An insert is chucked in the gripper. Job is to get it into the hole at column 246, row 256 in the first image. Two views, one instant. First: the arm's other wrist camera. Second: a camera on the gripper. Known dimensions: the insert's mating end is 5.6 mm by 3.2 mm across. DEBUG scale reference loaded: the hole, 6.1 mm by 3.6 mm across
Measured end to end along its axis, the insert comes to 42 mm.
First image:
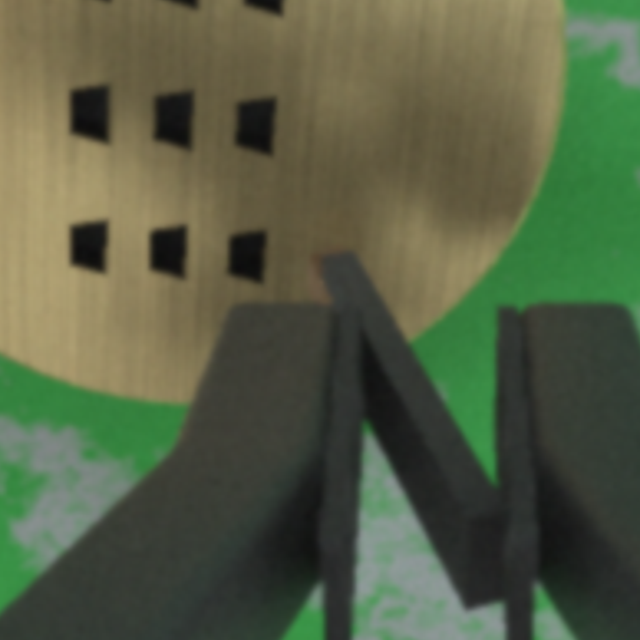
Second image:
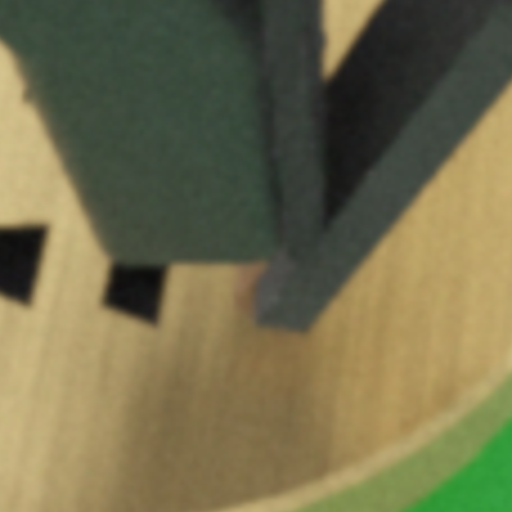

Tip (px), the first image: (323, 270)
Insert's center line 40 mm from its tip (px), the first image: (475, 541)
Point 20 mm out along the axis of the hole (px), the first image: (245, 361)
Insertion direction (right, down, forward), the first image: [-0.10, -0.49, 0.86]
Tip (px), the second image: (260, 284)
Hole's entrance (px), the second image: (136, 279)
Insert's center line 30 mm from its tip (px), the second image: (437, 46)
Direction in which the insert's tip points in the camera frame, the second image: [-0.34, 0.42, 0.84]
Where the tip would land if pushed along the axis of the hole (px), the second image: (259, 299)
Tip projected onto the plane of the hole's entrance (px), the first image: (322, 261)

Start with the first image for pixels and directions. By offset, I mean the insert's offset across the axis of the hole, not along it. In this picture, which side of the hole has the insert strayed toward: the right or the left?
It has strayed toward the right.

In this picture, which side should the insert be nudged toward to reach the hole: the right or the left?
It should be nudged toward the left.

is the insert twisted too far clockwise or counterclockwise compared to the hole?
counterclockwise

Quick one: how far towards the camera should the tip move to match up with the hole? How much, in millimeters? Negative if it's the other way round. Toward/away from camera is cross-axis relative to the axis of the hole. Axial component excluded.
1

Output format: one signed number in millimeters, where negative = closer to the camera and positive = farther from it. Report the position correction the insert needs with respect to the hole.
-1

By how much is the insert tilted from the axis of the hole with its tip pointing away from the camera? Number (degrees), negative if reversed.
-6

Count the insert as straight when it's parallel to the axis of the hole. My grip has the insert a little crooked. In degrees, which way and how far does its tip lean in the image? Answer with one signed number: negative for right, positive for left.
14°

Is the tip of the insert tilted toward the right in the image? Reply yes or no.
no

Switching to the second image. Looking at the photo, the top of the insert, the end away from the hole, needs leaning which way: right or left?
left

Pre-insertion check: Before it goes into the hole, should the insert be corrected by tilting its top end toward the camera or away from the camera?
Its top end should be tilted 6° away from the camera.

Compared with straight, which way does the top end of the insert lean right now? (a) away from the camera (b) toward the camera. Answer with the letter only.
b
